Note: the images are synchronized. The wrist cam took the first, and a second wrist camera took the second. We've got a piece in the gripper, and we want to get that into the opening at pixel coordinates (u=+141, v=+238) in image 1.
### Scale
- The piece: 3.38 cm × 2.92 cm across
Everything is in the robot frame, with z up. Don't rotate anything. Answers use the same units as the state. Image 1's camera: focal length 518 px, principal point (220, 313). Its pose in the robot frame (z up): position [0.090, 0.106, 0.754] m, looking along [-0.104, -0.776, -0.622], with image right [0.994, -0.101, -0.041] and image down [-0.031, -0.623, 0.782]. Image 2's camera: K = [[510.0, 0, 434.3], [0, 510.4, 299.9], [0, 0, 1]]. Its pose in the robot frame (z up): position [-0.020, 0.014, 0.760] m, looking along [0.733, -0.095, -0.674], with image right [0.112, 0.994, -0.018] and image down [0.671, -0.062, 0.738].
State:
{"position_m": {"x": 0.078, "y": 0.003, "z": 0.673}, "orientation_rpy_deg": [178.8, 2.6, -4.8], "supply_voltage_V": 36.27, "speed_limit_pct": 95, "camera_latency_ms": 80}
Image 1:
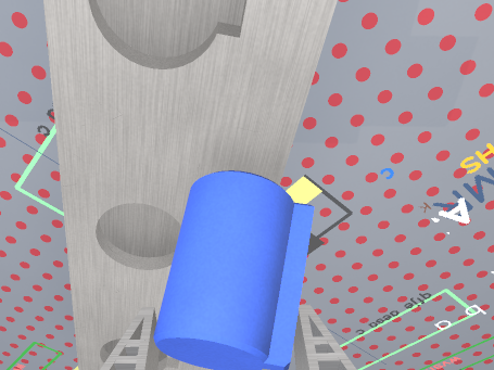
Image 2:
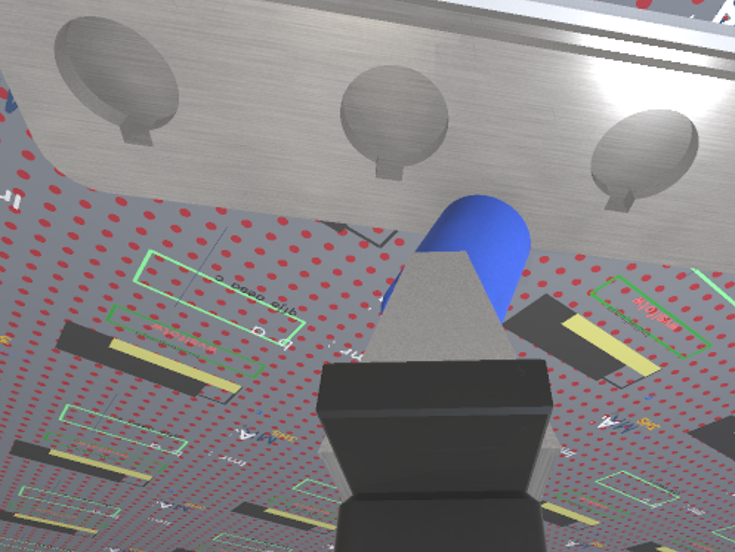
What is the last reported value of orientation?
[178.8, 2.6, -4.8]
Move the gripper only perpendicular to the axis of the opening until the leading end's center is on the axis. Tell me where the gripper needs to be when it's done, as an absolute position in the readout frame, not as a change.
{"x": 0.043, "y": -0.019, "z": 0.673}
